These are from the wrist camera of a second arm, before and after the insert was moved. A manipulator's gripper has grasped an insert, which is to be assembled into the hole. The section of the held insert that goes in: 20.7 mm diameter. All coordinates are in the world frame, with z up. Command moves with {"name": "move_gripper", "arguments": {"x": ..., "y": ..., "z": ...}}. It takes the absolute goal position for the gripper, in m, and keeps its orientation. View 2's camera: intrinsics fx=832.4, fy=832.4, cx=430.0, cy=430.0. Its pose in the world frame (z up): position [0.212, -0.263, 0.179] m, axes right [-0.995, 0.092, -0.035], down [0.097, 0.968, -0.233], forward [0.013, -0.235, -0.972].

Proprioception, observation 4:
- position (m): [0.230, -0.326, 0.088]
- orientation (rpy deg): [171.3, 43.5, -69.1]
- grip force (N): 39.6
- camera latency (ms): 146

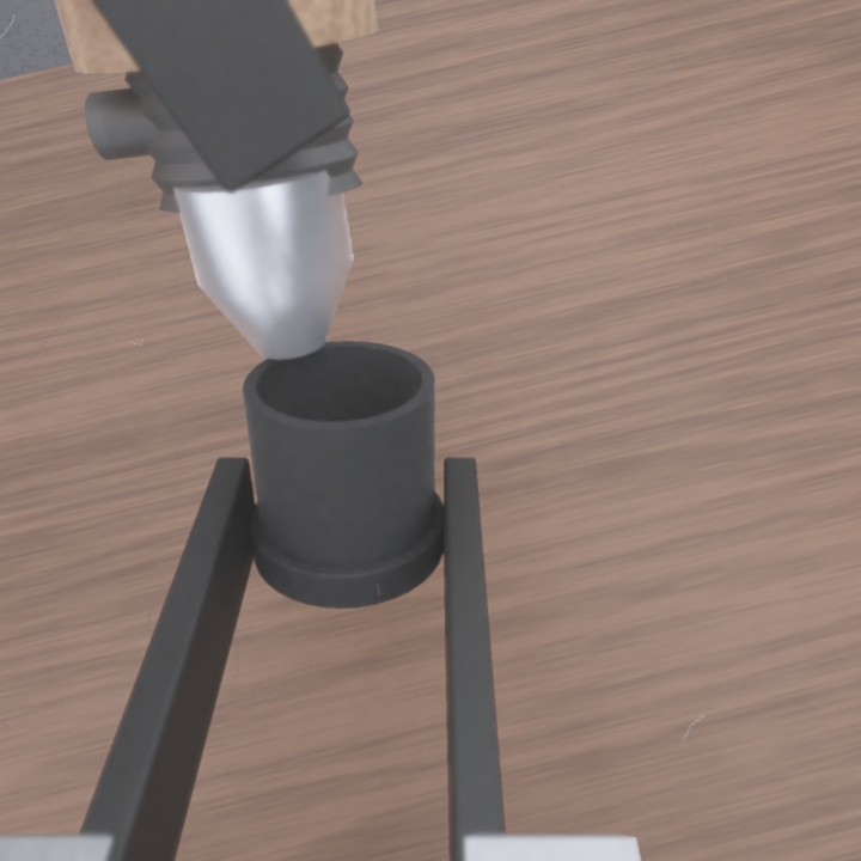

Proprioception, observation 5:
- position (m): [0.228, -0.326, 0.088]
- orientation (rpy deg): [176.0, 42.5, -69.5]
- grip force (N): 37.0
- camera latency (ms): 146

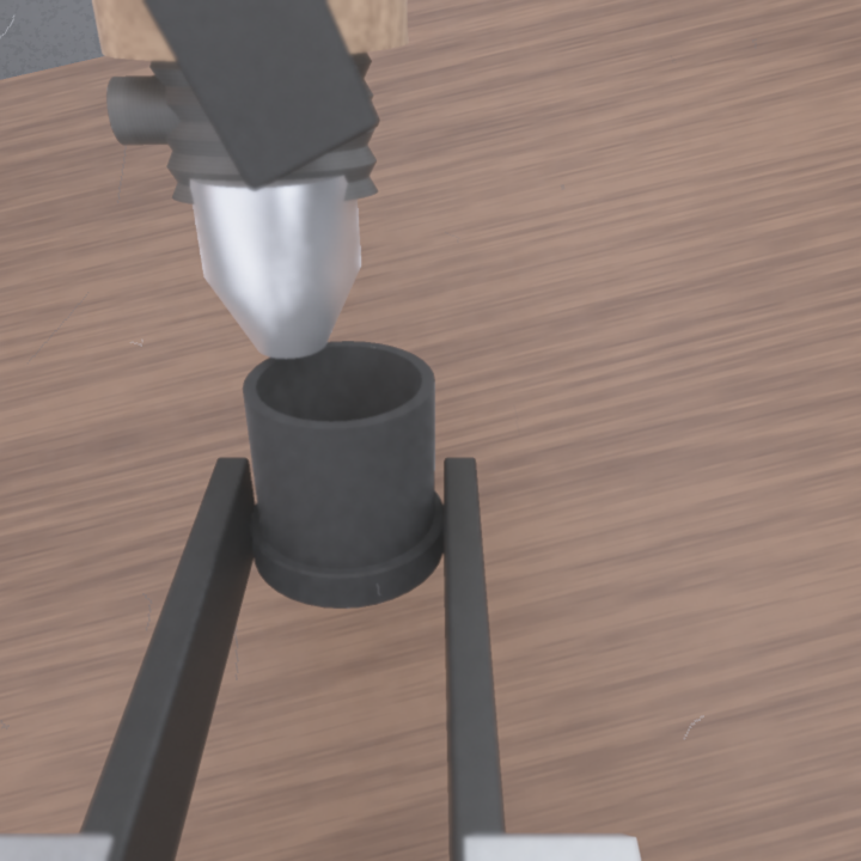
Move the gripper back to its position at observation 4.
{"name": "move_gripper", "arguments": {"x": 0.230, "y": -0.326, "z": 0.088}}
